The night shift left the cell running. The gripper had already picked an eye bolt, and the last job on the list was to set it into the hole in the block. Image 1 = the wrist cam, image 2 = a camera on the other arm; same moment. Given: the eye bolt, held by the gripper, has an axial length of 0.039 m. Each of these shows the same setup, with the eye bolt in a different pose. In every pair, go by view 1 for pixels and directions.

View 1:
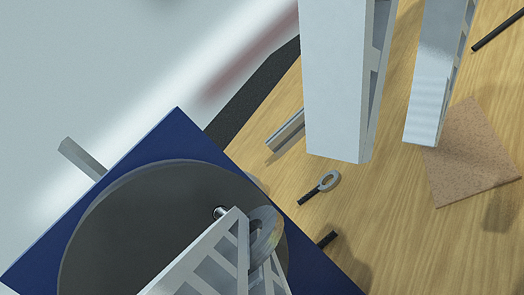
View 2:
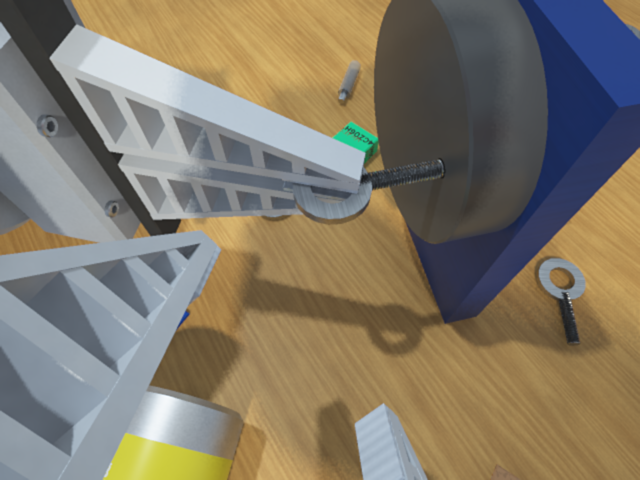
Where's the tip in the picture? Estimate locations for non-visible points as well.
[220, 213]

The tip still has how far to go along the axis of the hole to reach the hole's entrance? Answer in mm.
0.2 mm

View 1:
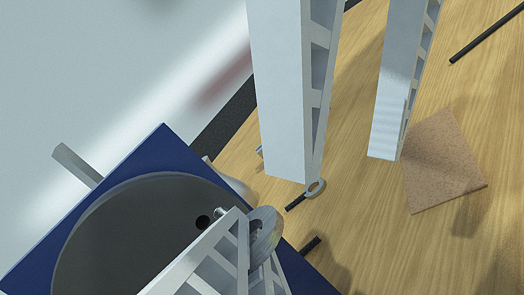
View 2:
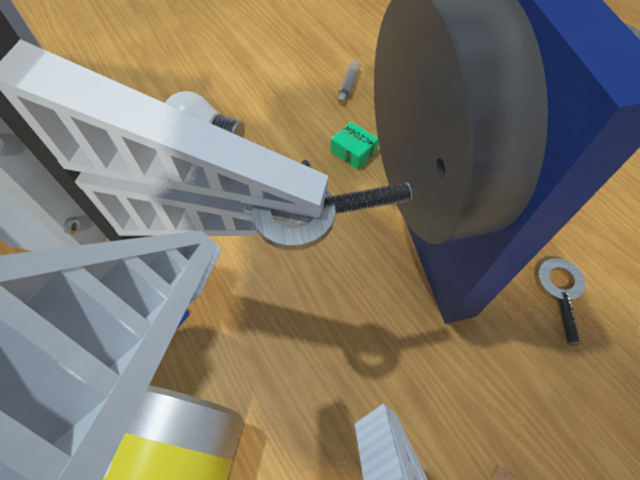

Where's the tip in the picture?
[220, 213]

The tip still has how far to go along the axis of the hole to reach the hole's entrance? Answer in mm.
11.1 mm
